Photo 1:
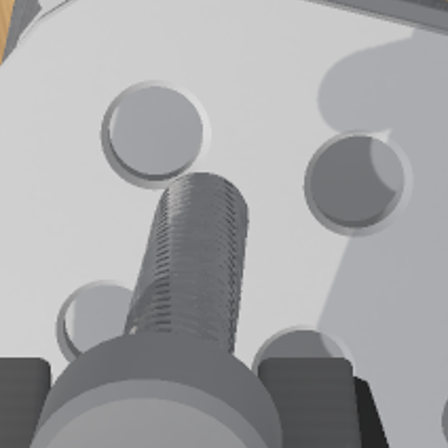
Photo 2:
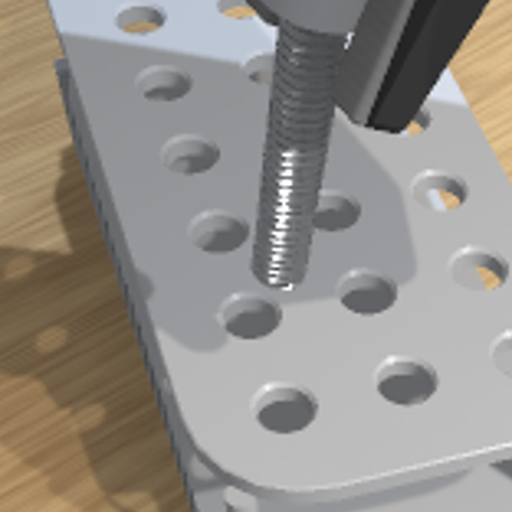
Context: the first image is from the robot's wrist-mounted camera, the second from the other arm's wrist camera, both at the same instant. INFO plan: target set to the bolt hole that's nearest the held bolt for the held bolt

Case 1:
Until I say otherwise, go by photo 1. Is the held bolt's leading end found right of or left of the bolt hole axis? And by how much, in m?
0.004 m right
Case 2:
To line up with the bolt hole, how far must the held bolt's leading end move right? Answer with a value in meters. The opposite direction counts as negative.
-0.004
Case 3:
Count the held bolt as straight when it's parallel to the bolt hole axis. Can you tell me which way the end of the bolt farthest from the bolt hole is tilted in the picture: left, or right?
Left
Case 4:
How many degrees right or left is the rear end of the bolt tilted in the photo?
5.2° left.
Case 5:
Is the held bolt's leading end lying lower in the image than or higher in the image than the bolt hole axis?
lower
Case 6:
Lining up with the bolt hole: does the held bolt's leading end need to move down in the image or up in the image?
up
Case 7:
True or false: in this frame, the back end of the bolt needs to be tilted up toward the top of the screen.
True
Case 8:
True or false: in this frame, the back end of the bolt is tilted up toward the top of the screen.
False
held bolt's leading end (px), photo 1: (202, 214)
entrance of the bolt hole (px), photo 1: (155, 135)
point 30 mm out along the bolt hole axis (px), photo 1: (156, 202)
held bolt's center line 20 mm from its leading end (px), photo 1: (184, 310)
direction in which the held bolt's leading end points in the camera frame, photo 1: [0.10, -0.46, 0.88]
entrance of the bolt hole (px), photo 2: (283, 406)
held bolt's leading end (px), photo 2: (278, 271)
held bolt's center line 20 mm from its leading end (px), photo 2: (296, 149)
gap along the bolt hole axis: 0.023 m
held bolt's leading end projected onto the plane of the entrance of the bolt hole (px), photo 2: (285, 384)
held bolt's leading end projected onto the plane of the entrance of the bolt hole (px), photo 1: (195, 161)
